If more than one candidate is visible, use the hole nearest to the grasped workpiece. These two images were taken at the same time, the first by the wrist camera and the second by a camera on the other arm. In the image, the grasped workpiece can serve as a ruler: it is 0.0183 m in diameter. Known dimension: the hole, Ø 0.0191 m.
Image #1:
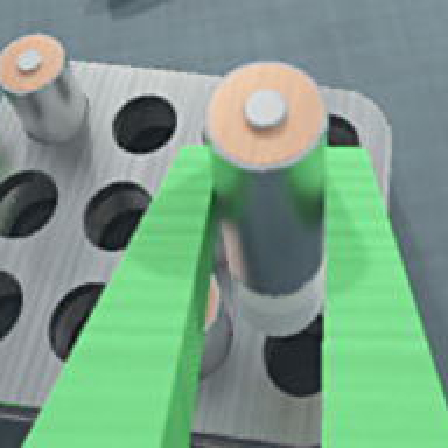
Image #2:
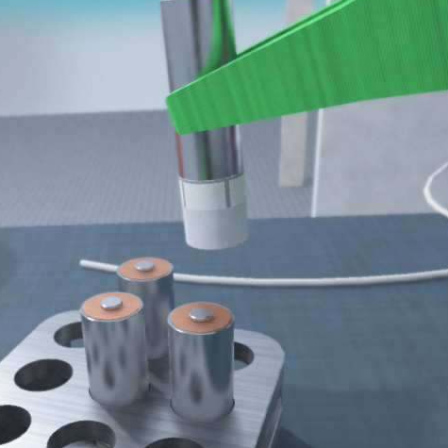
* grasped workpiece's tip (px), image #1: (279, 288)
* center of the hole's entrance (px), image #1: (302, 351)
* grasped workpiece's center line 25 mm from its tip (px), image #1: (275, 233)
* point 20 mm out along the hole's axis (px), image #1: (300, 328)
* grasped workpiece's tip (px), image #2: (217, 238)
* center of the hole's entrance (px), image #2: (225, 355)
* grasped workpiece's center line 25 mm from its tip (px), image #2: (209, 154)
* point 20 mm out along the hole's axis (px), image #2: (225, 301)
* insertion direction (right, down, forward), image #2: [0.05, 0.88, 0.47]
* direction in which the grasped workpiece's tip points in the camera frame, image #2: [0.12, 0.89, 0.44]
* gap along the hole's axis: 43 mm
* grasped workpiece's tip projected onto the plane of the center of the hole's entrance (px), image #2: (218, 360)
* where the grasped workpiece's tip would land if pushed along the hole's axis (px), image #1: (287, 343)
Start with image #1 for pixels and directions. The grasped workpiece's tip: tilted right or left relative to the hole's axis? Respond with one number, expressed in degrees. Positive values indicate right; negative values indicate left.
0
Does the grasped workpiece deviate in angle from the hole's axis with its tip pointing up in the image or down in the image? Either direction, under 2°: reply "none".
down
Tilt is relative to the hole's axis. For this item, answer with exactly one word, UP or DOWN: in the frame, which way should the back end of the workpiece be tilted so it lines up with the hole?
DOWN
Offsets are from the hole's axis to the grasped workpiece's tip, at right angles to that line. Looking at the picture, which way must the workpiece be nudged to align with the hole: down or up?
Down
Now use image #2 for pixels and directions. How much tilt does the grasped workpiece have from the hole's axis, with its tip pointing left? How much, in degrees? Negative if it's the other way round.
-4
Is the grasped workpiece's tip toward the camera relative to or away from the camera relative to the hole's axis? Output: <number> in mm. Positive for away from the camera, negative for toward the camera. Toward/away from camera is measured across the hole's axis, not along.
-3
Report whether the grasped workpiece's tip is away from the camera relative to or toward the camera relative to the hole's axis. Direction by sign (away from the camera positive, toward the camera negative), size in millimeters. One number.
-3
